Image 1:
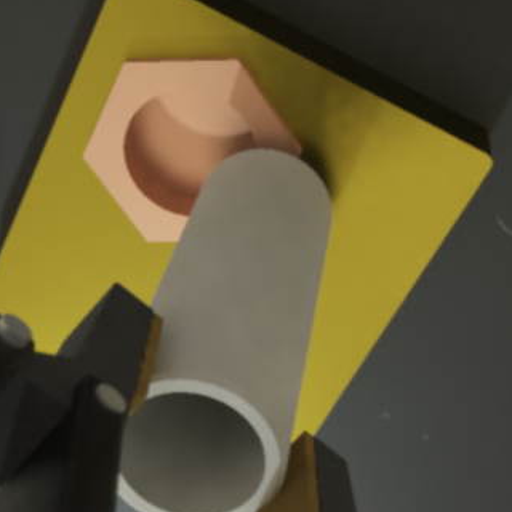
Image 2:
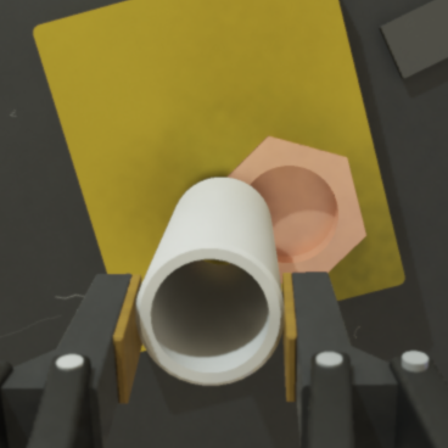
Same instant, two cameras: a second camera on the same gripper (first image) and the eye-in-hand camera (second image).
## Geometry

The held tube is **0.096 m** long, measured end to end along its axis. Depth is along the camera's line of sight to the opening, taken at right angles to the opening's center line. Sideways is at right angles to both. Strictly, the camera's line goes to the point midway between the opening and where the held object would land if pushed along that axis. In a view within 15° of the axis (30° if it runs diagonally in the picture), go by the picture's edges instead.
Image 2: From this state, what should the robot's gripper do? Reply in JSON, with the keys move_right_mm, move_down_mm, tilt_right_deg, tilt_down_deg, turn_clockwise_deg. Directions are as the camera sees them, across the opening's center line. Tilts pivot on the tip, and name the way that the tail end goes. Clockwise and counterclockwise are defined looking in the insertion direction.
{"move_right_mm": 21.2, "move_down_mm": -3.0, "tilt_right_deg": -1, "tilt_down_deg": -1, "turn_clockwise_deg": 0}
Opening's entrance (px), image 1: (190, 155)
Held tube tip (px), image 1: (264, 212)
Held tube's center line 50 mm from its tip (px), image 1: (232, 317)
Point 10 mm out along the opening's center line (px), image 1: (182, 172)
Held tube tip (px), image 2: (222, 226)
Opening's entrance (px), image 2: (289, 214)
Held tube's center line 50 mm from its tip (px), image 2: (217, 264)
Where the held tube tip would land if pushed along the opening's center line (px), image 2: (222, 224)
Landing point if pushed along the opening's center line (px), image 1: (267, 205)
